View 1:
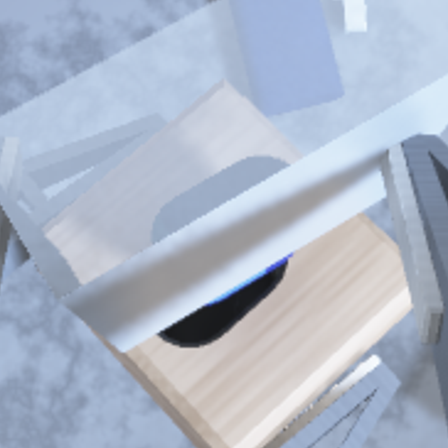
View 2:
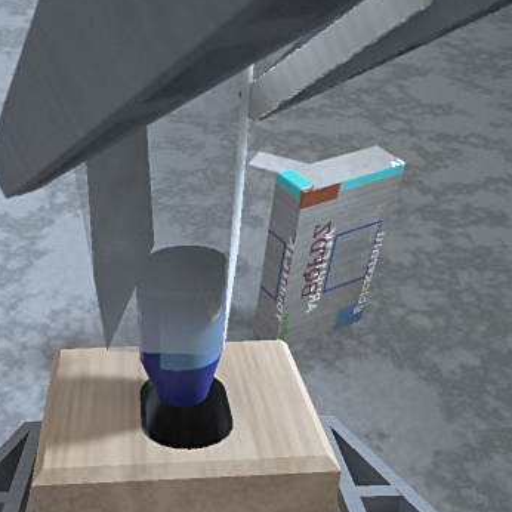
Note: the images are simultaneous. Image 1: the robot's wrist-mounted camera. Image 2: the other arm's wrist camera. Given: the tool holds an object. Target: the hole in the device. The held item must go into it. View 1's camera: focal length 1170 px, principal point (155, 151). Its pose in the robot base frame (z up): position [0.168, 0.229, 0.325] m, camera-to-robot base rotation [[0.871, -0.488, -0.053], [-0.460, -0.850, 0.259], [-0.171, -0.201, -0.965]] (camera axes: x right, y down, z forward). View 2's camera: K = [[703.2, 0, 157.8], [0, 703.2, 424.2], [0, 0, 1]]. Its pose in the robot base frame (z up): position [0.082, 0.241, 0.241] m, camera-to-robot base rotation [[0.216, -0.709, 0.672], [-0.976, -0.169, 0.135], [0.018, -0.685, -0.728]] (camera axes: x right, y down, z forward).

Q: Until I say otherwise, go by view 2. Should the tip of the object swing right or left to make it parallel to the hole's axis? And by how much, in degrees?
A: 0 degrees
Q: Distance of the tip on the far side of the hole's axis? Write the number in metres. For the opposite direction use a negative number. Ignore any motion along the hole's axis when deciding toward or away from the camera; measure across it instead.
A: 0.002
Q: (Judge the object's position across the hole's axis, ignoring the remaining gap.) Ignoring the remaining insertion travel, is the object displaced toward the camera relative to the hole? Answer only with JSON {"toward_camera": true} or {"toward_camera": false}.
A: {"toward_camera": false}
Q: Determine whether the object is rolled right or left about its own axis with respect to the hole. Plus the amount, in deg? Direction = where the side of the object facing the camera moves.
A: Left, 11 degrees
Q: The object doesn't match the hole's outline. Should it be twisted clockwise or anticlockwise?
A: anticlockwise
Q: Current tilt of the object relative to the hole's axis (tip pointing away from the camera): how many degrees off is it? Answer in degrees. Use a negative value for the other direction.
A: -1
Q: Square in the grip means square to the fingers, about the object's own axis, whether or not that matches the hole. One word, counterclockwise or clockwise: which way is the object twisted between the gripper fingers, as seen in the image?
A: counterclockwise
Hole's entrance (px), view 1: (214, 277)
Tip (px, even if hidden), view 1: (225, 262)
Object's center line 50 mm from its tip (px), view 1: (244, 107)
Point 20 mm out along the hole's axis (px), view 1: (217, 231)
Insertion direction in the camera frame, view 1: [0.02, 0.38, 0.93]
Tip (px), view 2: (184, 384)
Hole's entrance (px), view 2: (184, 406)
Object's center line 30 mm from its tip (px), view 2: (181, 184)
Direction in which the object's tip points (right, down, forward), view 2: [0.03, 0.84, 0.54]
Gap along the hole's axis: 0.003 m
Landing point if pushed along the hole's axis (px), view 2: (184, 399)
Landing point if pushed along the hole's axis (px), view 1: (225, 268)
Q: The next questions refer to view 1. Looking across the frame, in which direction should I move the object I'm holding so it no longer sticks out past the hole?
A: To the left.
